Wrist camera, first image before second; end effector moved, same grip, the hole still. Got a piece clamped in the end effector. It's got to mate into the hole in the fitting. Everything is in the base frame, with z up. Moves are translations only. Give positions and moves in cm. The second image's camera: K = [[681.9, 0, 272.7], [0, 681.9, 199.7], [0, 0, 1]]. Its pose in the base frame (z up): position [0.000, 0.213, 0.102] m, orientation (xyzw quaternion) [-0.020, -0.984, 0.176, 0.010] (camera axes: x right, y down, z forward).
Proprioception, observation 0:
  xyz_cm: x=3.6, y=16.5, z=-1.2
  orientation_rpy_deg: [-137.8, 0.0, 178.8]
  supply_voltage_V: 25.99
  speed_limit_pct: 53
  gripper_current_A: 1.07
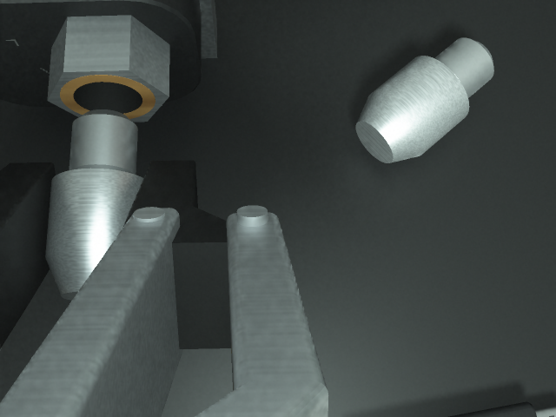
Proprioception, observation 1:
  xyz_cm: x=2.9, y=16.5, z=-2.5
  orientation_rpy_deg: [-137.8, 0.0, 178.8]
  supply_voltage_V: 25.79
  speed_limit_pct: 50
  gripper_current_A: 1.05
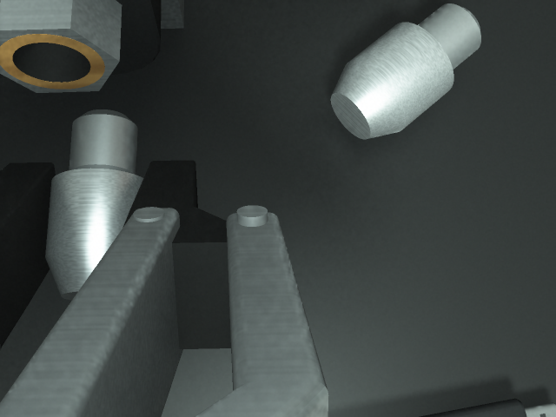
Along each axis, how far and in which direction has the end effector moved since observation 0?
x=-0.7, y=0.0, z=-1.3
